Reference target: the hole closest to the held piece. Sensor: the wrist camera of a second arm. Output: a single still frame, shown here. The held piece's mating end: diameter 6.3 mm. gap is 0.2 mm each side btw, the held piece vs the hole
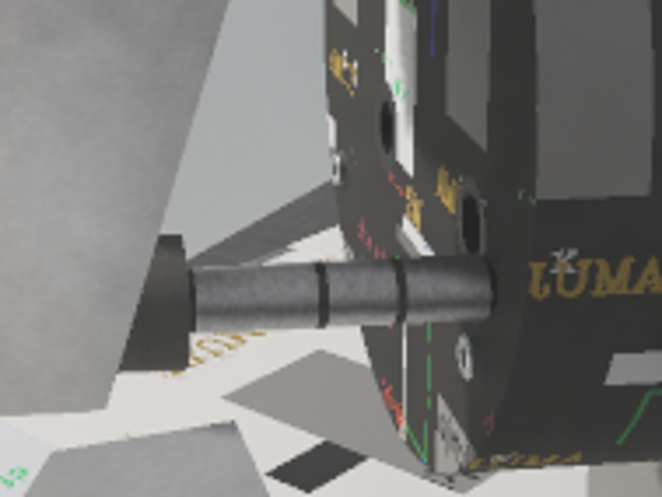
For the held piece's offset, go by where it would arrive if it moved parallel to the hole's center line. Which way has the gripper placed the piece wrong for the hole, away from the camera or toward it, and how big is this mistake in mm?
Toward the camera, 5.8 mm.

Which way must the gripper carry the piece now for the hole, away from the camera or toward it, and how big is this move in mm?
Away from the camera, 5.8 mm.

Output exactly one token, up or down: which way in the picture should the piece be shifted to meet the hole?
up

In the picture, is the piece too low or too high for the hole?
It's too low in the picture.
